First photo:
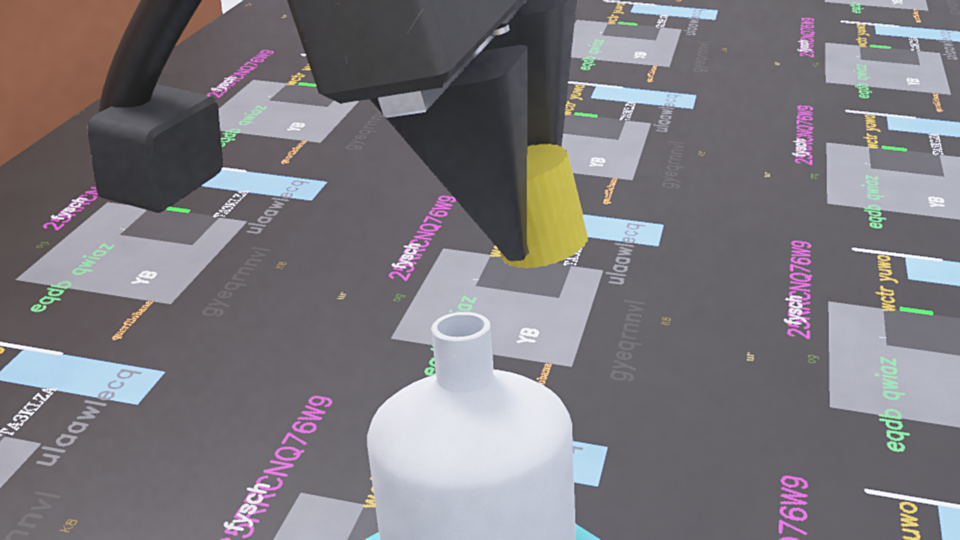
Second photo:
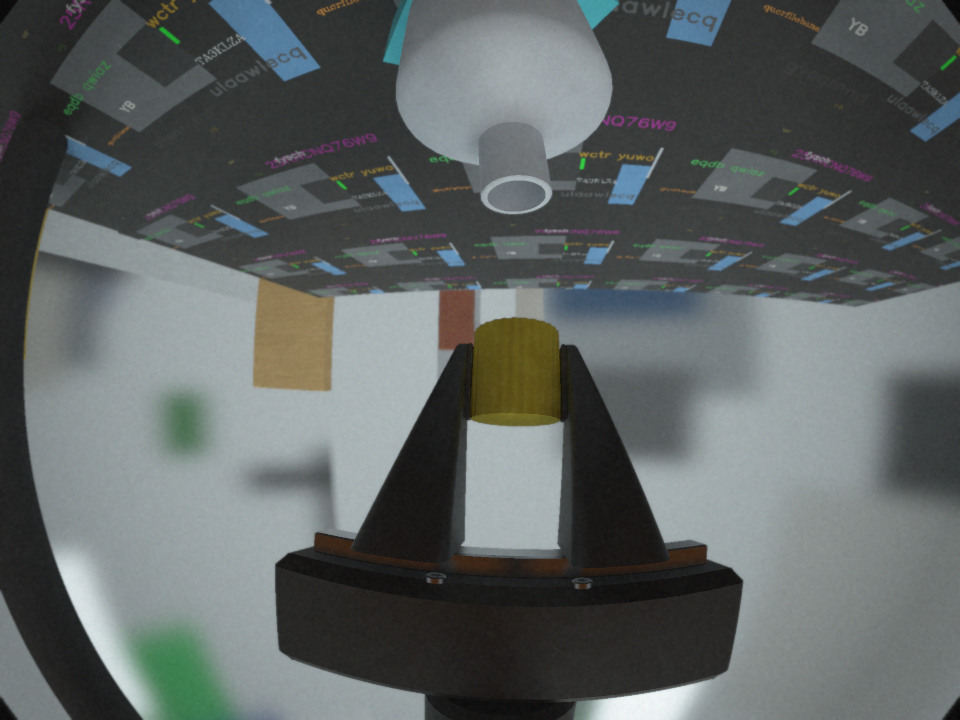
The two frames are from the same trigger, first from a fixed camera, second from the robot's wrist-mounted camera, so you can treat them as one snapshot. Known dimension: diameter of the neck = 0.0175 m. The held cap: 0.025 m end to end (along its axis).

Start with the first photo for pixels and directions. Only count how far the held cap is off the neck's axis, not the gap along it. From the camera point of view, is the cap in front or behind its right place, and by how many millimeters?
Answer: In front, 10.8 mm
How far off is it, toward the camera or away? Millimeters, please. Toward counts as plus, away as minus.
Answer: +10.8 mm
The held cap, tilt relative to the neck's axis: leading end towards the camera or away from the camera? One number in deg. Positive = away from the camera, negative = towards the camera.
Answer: 0.3
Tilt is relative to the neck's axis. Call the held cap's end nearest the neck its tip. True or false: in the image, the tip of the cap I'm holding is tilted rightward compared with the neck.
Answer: True
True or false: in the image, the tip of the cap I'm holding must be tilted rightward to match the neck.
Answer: False
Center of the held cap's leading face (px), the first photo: (544, 246)
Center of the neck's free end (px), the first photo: (460, 325)
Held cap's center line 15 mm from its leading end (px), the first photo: (531, 197)
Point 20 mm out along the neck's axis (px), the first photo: (455, 264)
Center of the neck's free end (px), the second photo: (516, 197)
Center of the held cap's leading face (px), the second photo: (516, 334)
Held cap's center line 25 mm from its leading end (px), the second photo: (515, 420)
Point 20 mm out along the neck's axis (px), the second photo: (523, 271)
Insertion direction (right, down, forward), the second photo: [-0.04, -0.99, 0.14]
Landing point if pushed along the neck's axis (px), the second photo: (510, 244)
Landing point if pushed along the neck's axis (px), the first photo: (548, 337)
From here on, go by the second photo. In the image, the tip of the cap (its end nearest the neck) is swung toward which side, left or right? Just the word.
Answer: right
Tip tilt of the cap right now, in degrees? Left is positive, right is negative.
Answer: -3.6°
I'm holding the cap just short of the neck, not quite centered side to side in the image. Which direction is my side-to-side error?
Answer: Leftward.
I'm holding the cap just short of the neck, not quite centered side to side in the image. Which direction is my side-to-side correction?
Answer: Rightward.
